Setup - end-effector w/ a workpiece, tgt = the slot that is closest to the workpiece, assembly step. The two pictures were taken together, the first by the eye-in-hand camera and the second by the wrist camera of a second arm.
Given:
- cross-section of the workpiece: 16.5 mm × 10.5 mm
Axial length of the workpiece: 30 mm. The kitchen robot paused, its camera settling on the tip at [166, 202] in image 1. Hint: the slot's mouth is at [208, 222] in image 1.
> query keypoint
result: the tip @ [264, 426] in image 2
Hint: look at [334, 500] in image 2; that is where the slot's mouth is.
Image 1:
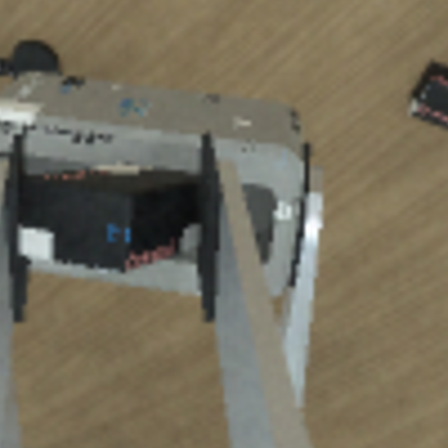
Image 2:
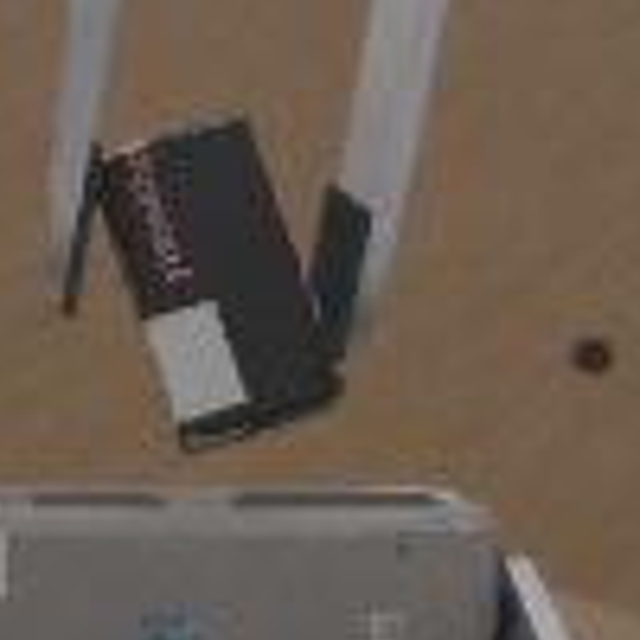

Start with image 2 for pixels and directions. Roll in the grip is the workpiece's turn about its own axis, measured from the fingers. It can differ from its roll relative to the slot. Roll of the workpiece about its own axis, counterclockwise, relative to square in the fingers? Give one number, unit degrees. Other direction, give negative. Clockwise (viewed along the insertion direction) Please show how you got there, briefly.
Across its tip, its midline runs from [190, 450] to [336, 402]
Square in the fingers, that would run from [191, 449] to [335, 404]
So it's rolled about 6° clockwise
=> -6
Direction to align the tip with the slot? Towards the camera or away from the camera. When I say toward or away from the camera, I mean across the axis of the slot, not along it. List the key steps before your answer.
Image 2: tip at [264, 426], slot at [334, 500]
Image 1: tip at [166, 202], slot at [208, 222]
Let g be the gap along the axis, d the offset away from image 2's camera, and s the offset to the right in image 2
s ≈ -6.8 mm
In image 2 it looks 7.3 mm out along the axis: 0.99 g + 0.1 d = 7.3
In image 1 it looks -1.6 mm out along the axis: 0.36 g - 0.93 d - 0.03 s = -1.6
Solving: g = 6.9 mm, d = 4.6 mm
=> towards
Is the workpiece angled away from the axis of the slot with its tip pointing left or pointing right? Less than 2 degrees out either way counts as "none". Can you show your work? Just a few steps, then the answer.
Tip at [264, 426]
30 mm back along its center line: [168, 153]
If it were straight, that would be at [263, 125]
The difference has a component of 97.1 px left
At about 9.83 px/mm, that's 97.1 / 9.83 = 9.9 mm
Its tail end leans asin(9.9 / 30) = 19° that way, so its tip points right
=> right
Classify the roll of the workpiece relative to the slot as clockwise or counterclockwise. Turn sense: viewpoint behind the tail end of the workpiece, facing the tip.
counterclockwise
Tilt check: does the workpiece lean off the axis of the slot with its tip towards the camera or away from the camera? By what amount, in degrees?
10 degrees towards
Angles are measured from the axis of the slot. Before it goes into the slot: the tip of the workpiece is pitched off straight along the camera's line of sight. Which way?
Toward the lens
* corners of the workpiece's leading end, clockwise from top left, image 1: [123, 166], [216, 178], [210, 239], [119, 226]
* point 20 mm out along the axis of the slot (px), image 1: [197, 272]
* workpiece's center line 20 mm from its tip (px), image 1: [106, 216]
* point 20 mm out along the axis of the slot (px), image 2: [333, 292]
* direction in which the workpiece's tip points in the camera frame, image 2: [0.32, 0.91, -0.28]
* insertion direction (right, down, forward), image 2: [0.00, 0.99, -0.10]
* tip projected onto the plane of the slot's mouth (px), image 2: [264, 496]
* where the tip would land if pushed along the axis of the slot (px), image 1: [171, 188]
